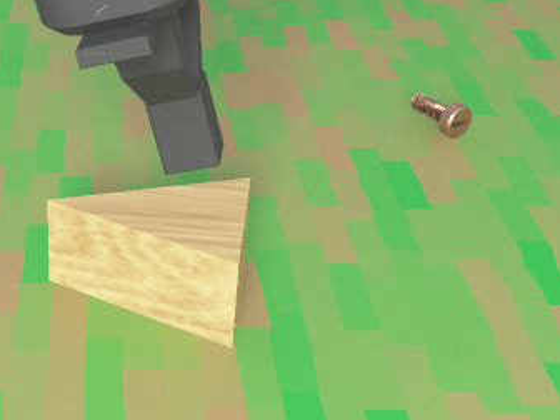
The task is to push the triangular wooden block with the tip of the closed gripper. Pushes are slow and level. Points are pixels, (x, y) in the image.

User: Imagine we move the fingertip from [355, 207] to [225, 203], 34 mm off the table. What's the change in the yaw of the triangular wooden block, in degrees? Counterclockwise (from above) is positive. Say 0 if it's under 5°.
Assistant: 17
